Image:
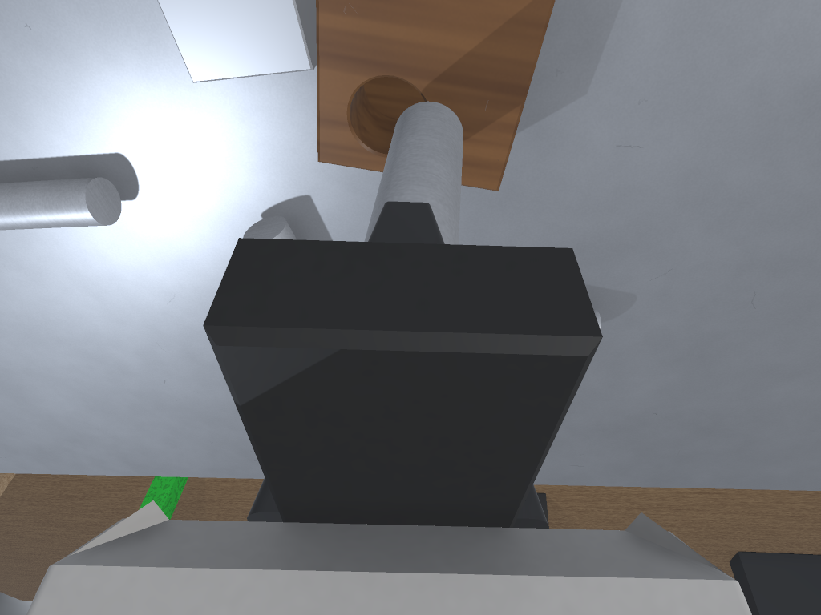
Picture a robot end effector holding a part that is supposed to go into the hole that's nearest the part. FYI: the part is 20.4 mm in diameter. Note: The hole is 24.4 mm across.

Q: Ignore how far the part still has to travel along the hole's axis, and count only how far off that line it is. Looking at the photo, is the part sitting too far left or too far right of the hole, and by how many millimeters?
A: Too far right, 12.7 mm
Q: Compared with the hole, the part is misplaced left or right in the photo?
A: Right
